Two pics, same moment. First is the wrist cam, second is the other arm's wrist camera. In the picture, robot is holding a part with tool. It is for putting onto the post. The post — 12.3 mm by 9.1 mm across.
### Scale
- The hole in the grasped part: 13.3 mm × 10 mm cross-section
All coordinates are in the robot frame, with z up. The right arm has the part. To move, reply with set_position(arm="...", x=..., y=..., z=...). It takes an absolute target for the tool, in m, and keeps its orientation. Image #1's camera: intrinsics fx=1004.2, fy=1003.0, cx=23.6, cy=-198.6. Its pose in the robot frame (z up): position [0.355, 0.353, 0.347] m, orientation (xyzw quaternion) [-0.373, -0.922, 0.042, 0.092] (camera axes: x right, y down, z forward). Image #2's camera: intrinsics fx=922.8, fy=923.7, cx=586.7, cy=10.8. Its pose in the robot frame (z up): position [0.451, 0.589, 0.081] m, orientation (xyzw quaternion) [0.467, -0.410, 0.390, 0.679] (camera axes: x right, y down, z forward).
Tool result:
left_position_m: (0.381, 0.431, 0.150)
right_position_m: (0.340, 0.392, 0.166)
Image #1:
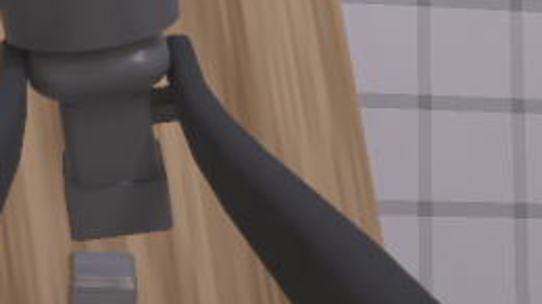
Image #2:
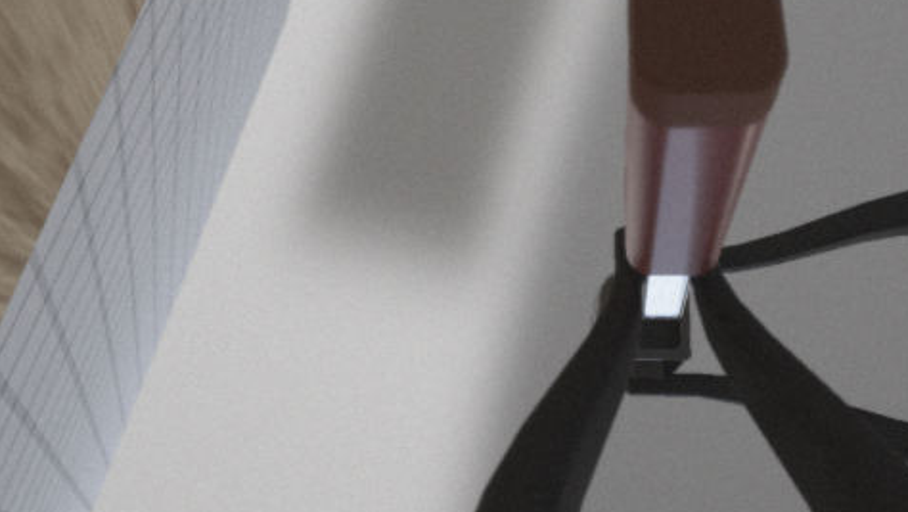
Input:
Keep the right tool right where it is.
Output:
set_position(arm="right", x=0.340, y=0.392, z=0.166)
